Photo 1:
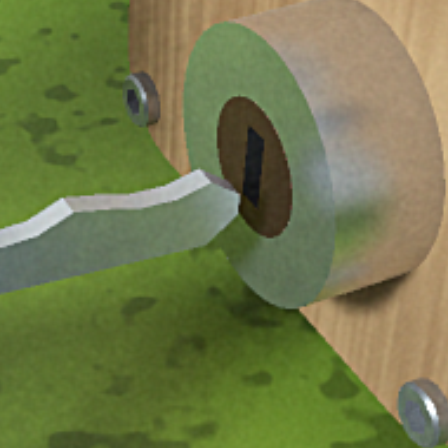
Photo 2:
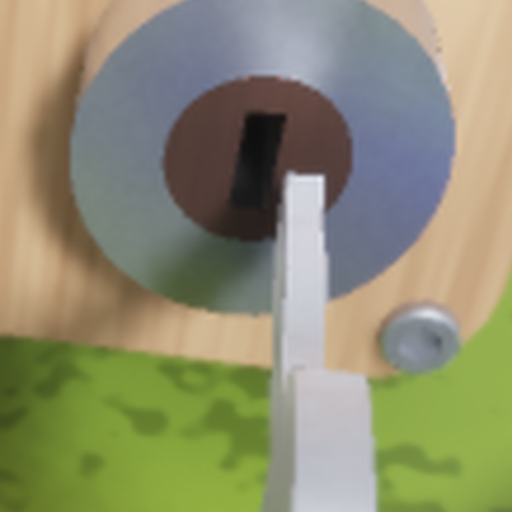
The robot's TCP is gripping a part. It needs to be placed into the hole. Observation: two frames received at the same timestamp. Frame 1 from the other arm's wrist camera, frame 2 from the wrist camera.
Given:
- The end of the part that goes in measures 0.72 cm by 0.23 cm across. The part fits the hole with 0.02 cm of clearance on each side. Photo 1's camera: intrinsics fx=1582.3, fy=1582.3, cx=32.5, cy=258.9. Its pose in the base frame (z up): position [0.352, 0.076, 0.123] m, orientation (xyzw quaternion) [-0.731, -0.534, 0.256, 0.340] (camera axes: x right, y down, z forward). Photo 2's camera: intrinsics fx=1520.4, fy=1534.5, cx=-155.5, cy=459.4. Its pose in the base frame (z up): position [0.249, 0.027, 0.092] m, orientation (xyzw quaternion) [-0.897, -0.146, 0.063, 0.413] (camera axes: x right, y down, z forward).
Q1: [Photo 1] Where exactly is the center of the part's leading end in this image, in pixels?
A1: [232, 197]
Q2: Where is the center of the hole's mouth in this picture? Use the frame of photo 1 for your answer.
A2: [253, 167]
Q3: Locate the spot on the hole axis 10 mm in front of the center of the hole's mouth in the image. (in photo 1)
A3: [155, 195]
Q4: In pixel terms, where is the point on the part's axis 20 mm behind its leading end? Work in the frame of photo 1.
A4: [22, 245]
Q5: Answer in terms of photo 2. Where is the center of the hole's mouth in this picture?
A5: [256, 161]
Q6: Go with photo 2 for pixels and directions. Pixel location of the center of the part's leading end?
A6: [299, 195]
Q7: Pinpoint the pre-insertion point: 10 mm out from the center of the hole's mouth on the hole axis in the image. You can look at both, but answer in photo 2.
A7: [257, 235]
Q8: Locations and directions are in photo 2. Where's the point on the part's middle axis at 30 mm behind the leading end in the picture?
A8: [299, 452]
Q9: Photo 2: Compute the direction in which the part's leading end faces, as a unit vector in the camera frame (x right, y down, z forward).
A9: [0.23, -0.60, 0.77]
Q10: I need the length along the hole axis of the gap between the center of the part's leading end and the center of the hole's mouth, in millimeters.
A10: 3.9 mm
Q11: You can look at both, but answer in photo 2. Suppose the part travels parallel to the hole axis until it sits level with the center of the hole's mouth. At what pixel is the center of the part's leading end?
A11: [298, 167]
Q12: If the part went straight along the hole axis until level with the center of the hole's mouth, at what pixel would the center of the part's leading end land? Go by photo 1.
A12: [270, 186]
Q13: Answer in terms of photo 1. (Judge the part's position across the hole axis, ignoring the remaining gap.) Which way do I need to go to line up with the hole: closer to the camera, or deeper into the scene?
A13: Deeper into the scene.
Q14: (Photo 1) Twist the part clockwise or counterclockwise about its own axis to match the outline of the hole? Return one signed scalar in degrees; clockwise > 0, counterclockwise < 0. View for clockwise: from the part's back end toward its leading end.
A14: 3
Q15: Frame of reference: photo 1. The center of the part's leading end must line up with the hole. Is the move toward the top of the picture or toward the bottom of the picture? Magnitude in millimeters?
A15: up, 2.1 mm
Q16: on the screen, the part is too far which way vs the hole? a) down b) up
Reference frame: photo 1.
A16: a
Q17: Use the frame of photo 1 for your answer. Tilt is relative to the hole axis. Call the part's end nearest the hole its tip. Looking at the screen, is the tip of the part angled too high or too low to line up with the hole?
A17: Too low
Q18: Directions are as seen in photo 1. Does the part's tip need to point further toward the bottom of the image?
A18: No
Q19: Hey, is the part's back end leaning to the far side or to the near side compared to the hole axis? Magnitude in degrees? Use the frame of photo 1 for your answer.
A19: 0°
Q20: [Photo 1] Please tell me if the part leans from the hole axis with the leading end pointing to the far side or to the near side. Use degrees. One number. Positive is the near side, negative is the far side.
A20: 0
